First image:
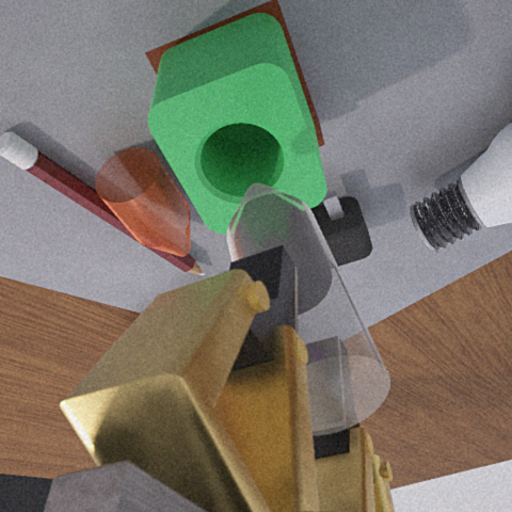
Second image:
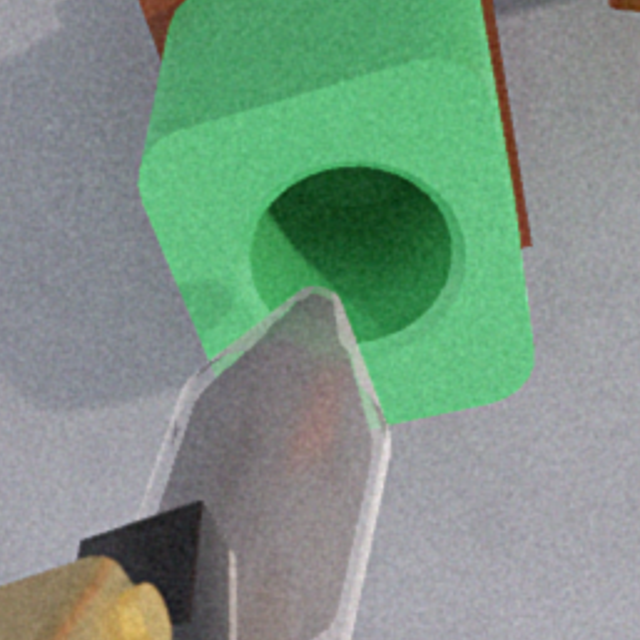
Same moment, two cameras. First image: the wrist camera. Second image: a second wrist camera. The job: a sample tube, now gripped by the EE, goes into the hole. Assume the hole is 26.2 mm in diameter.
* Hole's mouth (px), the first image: [242, 165]
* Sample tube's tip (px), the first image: [257, 192]
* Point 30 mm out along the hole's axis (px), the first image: [244, 225]
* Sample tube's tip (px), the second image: [317, 306]
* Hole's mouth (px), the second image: [349, 267]
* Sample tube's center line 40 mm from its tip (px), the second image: [247, 555]
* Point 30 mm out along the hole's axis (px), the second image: [348, 421]
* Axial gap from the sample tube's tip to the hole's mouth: 11.6 mm
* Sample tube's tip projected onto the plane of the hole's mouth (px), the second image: [319, 252]
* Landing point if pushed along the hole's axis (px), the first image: [256, 170]
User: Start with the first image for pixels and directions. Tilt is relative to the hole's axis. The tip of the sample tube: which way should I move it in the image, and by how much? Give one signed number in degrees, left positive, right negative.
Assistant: -9°
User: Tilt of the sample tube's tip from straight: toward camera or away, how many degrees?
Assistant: Away, 4°
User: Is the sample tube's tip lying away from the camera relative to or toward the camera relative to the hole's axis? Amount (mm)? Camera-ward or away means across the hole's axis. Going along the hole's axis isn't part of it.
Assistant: Away, 2.0 mm
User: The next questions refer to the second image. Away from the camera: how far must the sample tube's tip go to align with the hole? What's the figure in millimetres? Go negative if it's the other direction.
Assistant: 2.3
